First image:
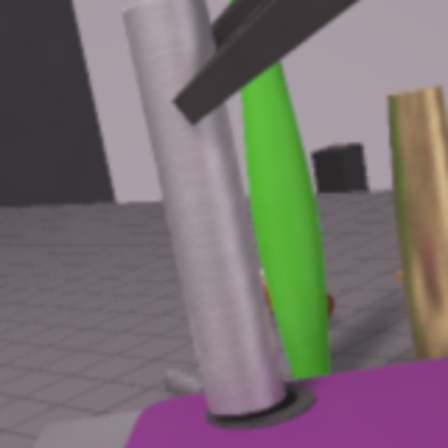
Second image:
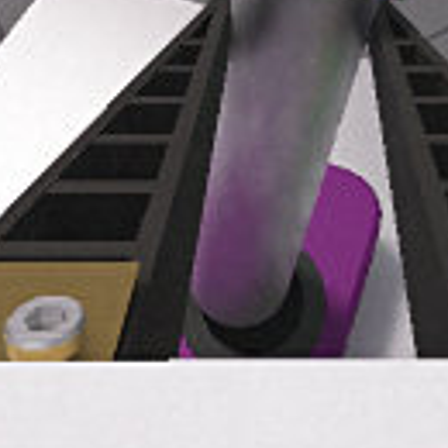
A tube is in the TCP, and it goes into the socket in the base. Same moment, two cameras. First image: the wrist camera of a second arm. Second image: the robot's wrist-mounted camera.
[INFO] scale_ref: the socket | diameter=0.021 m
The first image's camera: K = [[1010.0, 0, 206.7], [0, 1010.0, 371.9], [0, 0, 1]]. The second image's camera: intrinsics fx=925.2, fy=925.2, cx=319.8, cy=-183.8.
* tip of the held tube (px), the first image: (247, 401)
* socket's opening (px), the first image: (259, 403)
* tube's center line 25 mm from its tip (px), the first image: (228, 311)
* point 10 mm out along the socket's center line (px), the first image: (253, 368)
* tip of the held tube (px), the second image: (239, 273)
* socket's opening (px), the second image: (253, 299)
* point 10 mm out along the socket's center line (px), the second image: (255, 276)
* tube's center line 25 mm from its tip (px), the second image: (254, 211)
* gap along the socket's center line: 2.4 mm
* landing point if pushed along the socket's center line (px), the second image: (239, 279)
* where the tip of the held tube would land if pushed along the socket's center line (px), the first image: (248, 410)
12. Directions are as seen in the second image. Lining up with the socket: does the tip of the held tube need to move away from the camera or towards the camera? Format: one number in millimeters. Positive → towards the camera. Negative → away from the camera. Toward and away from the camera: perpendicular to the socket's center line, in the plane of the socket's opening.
3.9
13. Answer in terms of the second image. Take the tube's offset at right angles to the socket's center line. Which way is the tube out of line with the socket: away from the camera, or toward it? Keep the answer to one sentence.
It is out of line away from the camera.
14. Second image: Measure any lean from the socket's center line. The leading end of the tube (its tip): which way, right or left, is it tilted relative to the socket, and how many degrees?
Left, 5°
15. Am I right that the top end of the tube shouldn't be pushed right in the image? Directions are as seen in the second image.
Yes
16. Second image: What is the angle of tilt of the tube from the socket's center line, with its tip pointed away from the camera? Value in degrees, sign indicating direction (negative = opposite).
0
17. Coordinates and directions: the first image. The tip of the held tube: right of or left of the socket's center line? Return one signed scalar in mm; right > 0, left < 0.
-3.2
